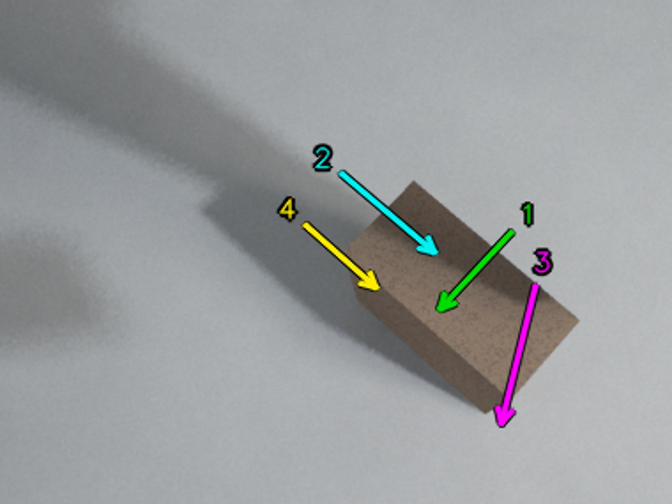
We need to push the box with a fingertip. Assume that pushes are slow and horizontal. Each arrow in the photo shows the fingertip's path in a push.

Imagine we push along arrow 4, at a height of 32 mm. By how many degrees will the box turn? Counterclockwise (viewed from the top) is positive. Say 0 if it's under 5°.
7
